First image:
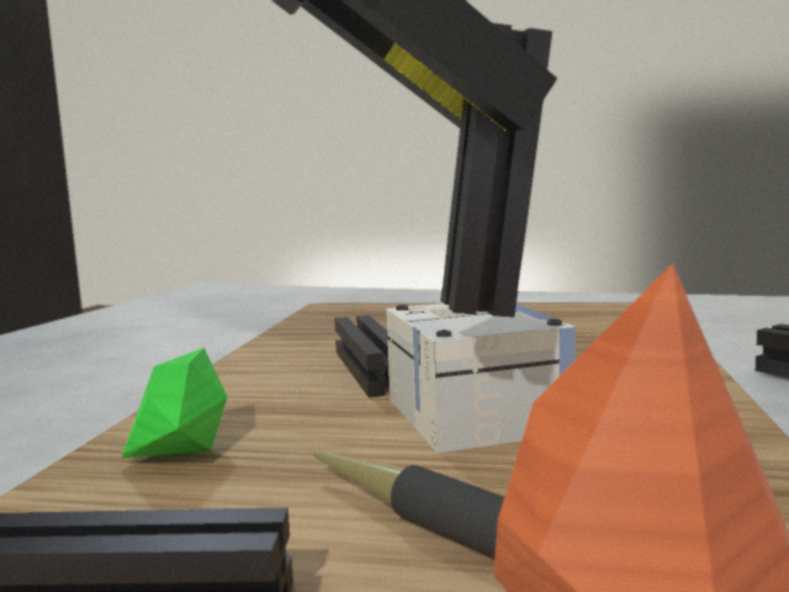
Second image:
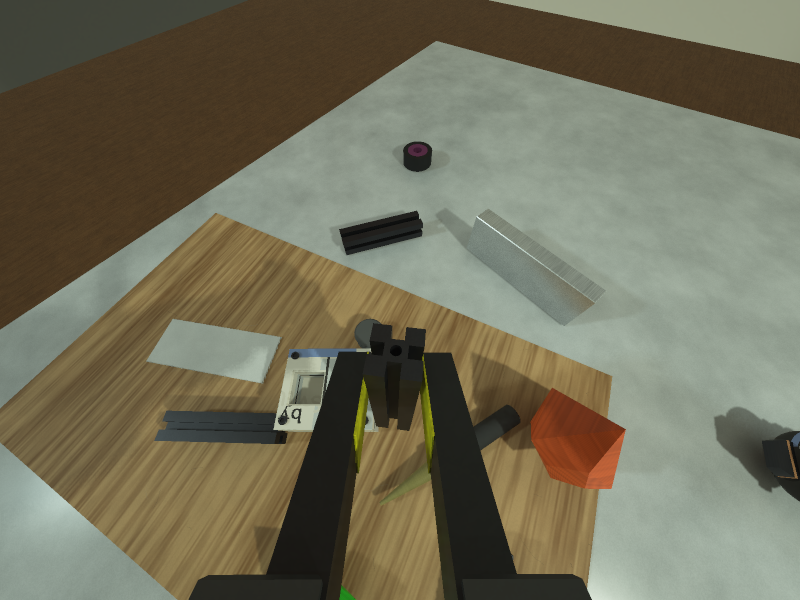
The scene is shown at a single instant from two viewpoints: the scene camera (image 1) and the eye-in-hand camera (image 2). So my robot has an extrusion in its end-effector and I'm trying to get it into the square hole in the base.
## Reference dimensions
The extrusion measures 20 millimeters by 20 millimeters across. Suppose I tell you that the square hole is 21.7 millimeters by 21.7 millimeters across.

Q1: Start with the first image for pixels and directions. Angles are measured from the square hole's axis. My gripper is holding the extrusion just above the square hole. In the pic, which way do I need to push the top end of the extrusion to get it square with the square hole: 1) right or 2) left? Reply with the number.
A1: 2
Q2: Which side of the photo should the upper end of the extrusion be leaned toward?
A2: The left.
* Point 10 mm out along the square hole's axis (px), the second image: (301, 384)
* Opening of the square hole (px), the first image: (458, 310)
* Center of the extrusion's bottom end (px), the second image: (394, 411)
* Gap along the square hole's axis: 12.9 mm
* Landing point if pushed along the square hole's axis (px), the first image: (476, 347)
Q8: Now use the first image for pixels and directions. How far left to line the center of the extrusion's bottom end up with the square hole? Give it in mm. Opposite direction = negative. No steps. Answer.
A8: +6.5
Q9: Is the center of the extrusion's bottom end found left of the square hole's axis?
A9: No
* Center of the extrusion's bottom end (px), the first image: (476, 309)
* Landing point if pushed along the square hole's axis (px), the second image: (395, 413)
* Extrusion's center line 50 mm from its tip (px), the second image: (395, 384)
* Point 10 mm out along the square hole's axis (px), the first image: (457, 286)
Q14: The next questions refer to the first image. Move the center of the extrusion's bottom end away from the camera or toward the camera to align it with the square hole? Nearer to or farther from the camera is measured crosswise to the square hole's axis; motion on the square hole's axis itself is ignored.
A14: Away
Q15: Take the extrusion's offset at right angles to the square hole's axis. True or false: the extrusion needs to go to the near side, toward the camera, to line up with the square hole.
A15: False
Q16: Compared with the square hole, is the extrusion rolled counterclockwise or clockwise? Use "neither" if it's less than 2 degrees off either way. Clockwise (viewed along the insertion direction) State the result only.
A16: Clockwise
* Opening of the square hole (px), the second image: (306, 387)
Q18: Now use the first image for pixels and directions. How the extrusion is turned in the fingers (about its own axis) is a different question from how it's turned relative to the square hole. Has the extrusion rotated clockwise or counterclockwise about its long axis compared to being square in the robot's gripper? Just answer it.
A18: Clockwise
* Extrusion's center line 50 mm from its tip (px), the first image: (495, 154)
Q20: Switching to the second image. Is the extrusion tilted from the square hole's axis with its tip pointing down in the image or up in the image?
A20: Down
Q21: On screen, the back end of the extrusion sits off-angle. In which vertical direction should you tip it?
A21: Down
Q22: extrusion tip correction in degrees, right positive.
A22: 2
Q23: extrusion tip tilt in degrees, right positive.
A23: -2
